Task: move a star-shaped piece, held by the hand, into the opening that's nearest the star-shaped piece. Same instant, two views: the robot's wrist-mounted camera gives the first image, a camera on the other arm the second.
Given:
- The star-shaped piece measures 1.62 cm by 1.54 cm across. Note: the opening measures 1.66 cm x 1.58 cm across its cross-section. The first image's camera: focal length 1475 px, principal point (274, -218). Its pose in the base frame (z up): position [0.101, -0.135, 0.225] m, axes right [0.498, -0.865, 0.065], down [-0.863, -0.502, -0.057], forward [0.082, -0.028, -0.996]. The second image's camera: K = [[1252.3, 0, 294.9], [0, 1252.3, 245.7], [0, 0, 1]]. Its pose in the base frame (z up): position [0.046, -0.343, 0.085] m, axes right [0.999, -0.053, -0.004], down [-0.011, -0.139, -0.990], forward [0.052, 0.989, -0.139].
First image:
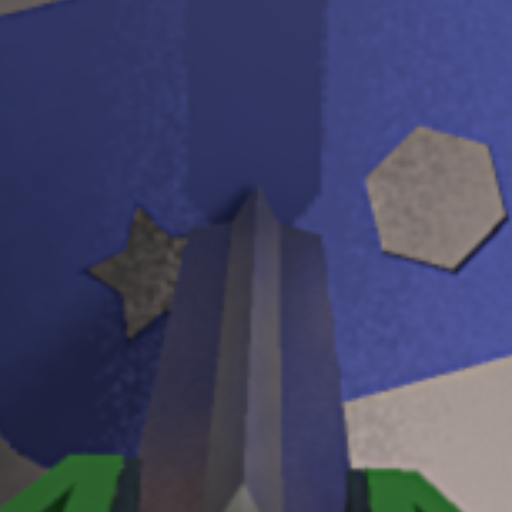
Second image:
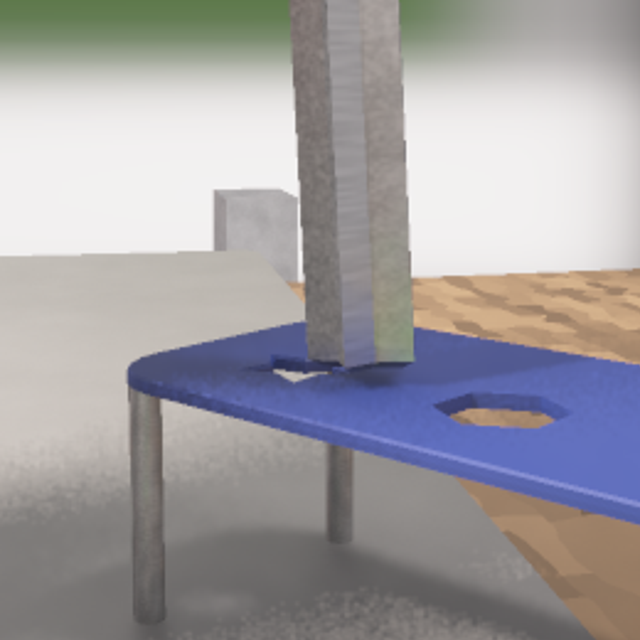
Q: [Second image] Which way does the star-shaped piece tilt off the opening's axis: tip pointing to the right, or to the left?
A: right

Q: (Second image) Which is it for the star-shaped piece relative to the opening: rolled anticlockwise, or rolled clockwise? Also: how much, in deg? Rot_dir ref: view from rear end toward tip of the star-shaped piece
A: clockwise, 17°

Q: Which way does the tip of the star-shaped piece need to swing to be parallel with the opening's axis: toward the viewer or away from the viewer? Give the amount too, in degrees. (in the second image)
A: away, 3°

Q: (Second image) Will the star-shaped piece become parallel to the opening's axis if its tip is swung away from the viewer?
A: yes

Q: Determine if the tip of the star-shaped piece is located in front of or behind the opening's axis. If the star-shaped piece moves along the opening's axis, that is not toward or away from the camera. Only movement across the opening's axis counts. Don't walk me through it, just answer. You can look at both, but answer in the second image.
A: in front

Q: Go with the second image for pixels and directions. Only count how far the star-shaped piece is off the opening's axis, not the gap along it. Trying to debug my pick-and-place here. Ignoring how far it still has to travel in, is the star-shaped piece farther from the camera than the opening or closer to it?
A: Closer

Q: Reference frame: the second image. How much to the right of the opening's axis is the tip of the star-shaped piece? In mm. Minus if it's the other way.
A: 10

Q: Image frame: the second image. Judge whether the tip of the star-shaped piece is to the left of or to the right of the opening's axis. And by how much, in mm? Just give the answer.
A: right, 10 mm
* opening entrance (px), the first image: (155, 276)
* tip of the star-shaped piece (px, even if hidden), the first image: (254, 251)
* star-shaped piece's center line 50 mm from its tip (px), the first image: (246, 410)
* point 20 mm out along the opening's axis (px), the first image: (152, 327)
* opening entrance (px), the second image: (301, 366)
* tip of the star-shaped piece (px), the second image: (367, 363)
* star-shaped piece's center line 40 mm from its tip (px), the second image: (353, 85)
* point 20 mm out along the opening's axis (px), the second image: (301, 235)
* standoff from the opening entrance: 2 mm
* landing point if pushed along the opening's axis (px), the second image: (366, 379)
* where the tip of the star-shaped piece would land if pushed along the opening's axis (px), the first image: (253, 246)
